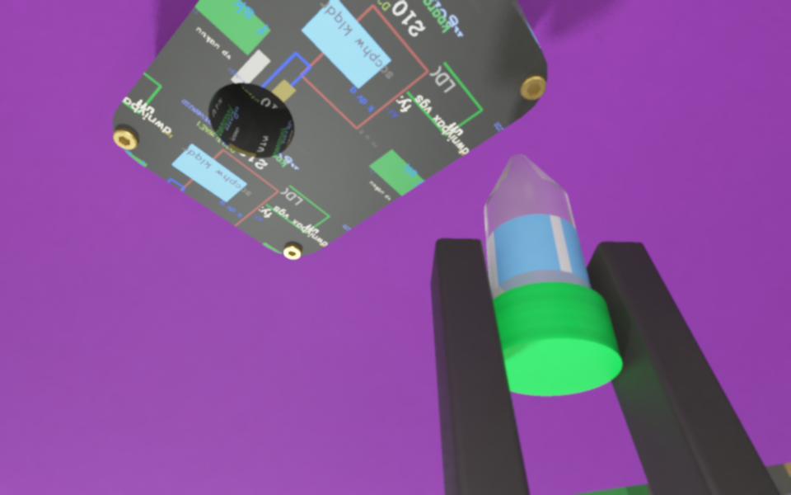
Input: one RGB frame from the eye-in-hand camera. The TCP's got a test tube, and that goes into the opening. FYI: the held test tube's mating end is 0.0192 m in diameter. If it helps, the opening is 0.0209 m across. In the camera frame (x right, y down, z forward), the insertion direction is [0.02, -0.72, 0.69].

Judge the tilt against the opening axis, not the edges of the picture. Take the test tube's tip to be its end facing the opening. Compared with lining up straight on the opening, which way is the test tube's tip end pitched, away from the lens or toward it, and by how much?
Toward the lens, 4°

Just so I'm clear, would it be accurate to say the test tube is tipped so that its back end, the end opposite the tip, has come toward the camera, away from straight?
No

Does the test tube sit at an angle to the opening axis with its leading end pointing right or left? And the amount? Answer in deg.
right, 3°

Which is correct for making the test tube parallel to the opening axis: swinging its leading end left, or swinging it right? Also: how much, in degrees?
left, 3°

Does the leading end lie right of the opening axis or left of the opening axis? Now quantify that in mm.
right, 67.8 mm

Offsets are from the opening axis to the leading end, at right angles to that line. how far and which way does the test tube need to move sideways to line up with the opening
67.8 mm left
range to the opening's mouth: 12.1 cm
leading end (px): (518, 161)
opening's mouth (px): (252, 122)
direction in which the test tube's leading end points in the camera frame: [0.07, -0.77, 0.64]
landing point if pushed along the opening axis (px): (517, 158)
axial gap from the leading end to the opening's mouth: 1.2 mm
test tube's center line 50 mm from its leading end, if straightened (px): (564, 323)

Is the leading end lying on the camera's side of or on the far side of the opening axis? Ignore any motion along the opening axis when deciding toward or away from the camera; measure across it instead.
far side

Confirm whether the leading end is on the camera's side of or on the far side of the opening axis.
far side
